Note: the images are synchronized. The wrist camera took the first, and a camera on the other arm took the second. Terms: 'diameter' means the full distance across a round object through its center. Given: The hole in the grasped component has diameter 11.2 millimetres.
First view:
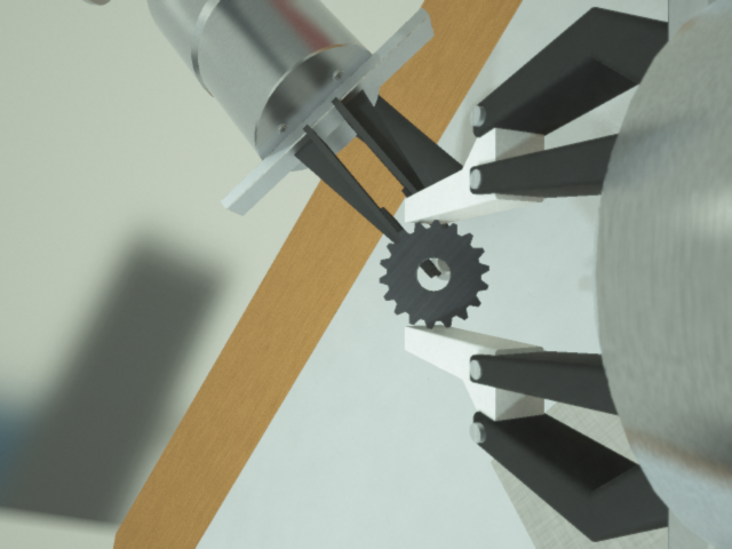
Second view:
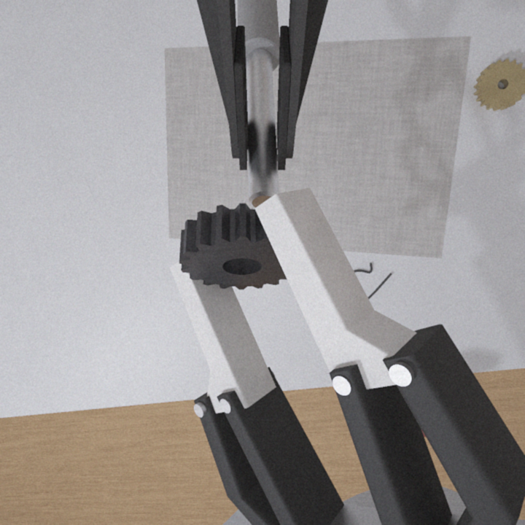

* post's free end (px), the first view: (448, 261)
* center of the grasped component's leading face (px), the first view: (433, 274)
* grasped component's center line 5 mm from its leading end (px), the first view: (433, 274)
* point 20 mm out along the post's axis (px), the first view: (449, 259)
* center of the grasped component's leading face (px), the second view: (241, 236)
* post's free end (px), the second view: (264, 202)
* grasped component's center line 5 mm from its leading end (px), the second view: (241, 251)
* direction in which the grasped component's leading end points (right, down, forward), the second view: [-0.03, -0.90, 0.43]
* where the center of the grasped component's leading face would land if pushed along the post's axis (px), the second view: (241, 204)
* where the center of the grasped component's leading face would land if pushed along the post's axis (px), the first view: (434, 274)
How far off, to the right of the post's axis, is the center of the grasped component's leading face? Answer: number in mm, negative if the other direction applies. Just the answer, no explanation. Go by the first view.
-5
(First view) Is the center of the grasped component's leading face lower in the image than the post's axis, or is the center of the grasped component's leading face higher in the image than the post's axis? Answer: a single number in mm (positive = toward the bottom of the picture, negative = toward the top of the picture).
+5
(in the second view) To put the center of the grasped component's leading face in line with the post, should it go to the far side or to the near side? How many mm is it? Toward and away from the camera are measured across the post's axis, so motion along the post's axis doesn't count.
1 mm to the near side
